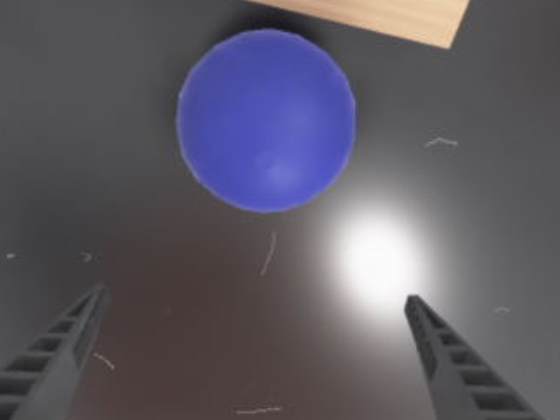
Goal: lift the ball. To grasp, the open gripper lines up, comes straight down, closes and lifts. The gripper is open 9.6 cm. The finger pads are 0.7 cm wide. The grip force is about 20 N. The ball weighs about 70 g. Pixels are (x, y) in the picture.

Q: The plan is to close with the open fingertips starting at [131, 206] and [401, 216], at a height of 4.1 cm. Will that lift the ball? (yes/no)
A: no
